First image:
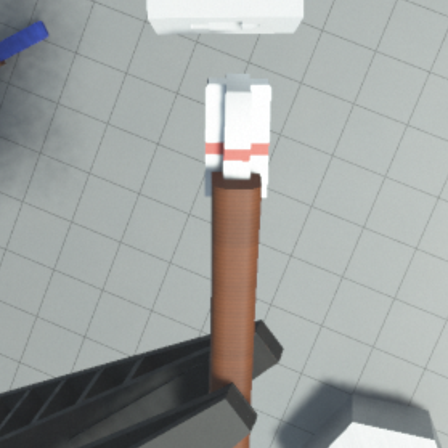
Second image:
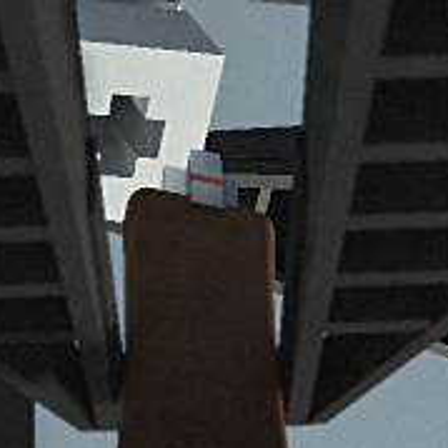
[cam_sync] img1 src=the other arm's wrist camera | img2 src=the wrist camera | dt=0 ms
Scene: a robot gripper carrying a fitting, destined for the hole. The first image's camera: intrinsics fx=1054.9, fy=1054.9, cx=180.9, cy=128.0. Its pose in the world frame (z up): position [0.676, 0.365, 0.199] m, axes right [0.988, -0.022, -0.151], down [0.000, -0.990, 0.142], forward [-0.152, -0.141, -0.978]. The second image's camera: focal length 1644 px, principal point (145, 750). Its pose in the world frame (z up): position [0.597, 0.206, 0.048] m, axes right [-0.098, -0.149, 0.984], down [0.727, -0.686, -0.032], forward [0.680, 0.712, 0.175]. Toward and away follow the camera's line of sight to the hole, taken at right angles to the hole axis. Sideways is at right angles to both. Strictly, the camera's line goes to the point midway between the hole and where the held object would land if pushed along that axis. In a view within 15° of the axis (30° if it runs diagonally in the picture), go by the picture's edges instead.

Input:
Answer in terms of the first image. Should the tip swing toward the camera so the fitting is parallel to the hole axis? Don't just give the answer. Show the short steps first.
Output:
If it were straight, the fitting would be seen about 87° from end-on
It's seen about 106° from end-on
Its back end leans 106 - 87 = 19° away from the camera, so its tip points toward the camera
So: no
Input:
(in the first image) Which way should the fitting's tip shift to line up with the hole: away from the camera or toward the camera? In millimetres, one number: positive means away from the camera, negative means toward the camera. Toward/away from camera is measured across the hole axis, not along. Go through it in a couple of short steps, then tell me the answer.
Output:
The first image: tip at (238, 81), hole at (225, 26)
The second image: tip at (196, 186), hole at (123, 136)
Let g be the gap along the axis, d the offset away from the first image's camera, and s the offset to the right in the first image
s ≈ 1.4 mm
In the first image it looks 6.1 mm out along the axis: 0.99 g + 0.11 d = 6.1
In the second image it looks 3.1 mm across the axis (right is positive): -0.72 d - 0.69 s = 3.1
Solving: g = 6.8 mm, d = -5.6 mm
So: 5.6
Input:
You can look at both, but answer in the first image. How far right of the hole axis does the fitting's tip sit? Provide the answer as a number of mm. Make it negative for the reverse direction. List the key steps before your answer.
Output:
Tip at (238, 81), hole at (225, 26)
Gap along the axis ≈ 6.8 mm
Pushed straight in, it lands at (237, 20)
Its miss has a component of 12.7 px right
Scale that way ≈ 8.77 px/mm
Offset = 12.7 / 8.77 = 1.4 mm
So: 1.4
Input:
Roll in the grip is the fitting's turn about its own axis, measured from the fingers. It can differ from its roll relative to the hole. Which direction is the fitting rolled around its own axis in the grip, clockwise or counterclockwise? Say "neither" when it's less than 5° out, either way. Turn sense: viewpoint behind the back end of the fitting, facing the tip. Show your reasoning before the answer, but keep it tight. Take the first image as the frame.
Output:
Across its tip, its midline runs from (206, 80) to (270, 82)
Square in the fingers, that would run from (207, 78) to (269, 84)
So it's rolled about 15° clockwise
So: clockwise
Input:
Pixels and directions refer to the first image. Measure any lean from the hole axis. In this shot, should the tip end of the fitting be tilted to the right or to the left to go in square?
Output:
It should be tilted to the left.
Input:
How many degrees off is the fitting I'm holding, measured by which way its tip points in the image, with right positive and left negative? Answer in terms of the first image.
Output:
2°
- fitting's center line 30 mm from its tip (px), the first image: (231, 321)
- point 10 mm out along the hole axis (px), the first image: (225, 111)
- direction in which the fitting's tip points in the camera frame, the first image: [0.01, -0.95, -0.31]
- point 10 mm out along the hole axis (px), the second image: (154, 183)
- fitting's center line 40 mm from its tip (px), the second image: (201, 382)
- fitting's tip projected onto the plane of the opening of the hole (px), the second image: (174, 155)
